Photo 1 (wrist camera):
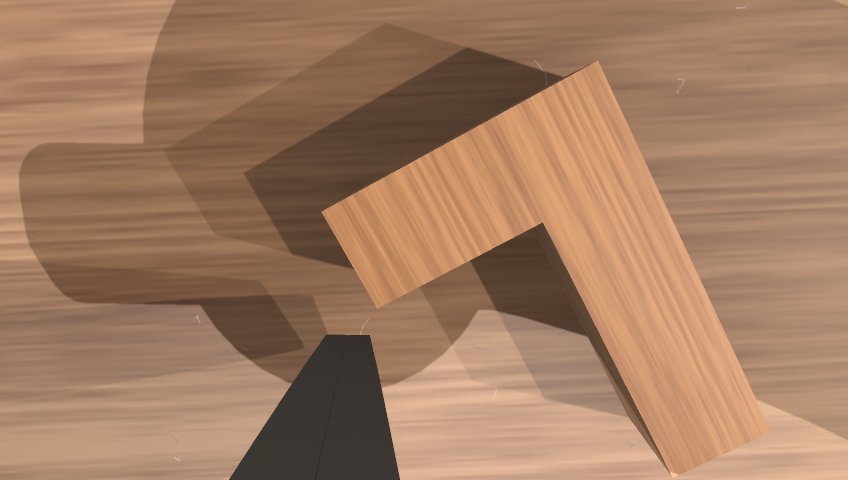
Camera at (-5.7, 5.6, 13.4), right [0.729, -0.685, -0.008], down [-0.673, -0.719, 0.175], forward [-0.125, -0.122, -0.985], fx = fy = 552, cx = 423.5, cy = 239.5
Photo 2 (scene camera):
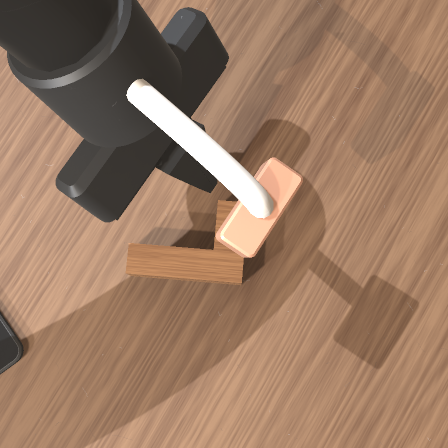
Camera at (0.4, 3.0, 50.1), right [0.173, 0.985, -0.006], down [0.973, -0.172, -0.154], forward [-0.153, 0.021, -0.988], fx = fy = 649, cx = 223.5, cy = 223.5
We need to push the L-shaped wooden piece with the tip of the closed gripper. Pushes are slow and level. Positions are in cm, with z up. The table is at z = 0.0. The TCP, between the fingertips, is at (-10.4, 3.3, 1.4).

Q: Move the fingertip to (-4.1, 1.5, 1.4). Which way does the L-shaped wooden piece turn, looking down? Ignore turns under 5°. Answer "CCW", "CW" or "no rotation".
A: no rotation

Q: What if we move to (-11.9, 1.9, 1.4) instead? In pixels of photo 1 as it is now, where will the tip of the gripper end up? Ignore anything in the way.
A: (347, 440)

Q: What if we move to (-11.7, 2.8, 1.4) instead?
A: (324, 406)
